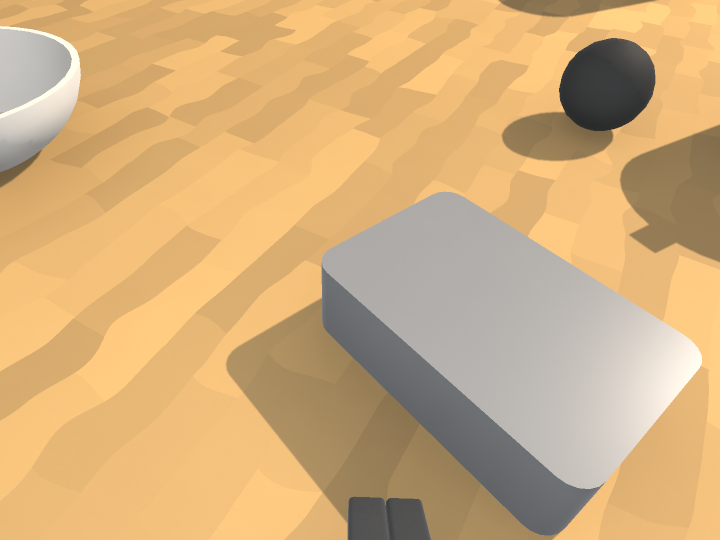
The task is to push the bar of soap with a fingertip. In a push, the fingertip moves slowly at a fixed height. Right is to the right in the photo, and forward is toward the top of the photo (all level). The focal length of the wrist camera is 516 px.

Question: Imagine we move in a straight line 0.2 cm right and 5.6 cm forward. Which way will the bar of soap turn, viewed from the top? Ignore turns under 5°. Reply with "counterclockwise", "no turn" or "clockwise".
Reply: clockwise
